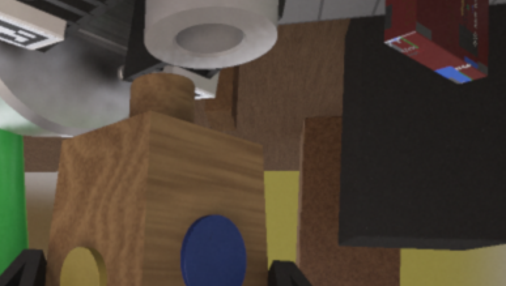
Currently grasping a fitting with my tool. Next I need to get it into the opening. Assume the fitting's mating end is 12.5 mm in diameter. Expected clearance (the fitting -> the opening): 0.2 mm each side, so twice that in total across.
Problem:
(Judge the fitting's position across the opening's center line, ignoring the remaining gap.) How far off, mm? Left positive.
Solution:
8.5 mm
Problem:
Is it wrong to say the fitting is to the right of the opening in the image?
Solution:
Yes
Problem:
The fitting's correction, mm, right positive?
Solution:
8.5 mm
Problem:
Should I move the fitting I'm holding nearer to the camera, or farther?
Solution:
I should move it farther.
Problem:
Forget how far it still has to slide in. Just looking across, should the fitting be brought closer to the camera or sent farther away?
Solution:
farther away
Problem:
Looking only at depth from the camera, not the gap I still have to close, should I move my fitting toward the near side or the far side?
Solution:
Toward the far side.
